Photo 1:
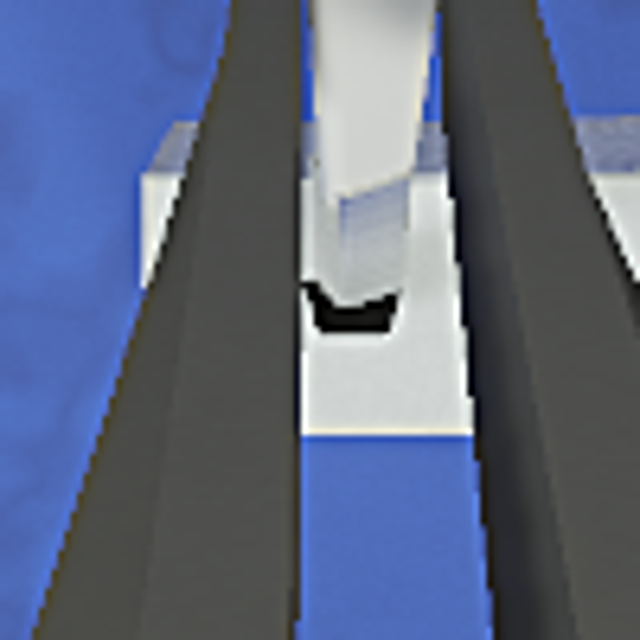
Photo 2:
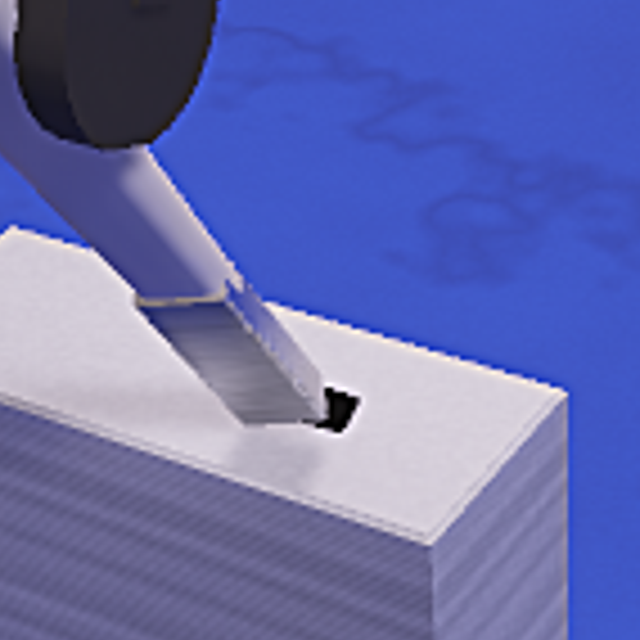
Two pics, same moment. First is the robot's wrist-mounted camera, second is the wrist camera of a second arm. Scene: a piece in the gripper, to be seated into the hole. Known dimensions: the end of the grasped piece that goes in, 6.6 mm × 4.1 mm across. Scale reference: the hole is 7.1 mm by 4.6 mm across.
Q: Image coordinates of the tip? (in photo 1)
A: (362, 277)

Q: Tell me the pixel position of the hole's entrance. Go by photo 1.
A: (353, 306)

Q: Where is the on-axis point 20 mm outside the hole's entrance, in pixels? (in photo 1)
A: (359, 362)

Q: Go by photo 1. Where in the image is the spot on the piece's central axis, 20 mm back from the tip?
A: (367, 161)

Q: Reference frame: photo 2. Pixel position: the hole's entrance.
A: (314, 404)

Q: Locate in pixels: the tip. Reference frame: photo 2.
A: (287, 398)

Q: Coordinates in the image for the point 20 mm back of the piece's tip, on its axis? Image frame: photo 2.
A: (180, 274)

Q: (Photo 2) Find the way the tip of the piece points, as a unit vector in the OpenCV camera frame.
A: [0.29, 0.39, 0.87]

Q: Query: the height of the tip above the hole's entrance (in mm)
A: 2 mm

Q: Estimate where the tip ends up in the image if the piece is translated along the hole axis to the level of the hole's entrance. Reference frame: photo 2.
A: (288, 421)

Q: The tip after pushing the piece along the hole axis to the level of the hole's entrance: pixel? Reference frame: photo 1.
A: (361, 272)

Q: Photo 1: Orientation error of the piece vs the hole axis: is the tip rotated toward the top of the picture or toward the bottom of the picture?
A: down

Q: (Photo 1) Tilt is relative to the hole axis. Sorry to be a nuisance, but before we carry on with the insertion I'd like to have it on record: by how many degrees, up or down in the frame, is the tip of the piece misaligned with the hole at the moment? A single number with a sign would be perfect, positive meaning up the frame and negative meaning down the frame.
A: -33.2°

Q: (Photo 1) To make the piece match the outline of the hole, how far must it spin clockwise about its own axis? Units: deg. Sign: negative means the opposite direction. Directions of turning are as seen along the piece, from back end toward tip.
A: 20.9

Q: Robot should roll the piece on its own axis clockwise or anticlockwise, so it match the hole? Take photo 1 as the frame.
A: clockwise

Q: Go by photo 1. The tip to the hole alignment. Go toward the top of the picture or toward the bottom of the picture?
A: down

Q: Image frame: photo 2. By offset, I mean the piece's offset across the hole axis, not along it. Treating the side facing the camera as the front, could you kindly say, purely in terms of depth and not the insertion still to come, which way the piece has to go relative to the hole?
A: Toward the back

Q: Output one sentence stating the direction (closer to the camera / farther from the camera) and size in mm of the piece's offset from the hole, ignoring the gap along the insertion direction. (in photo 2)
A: The piece is 2 mm closer to the camera.
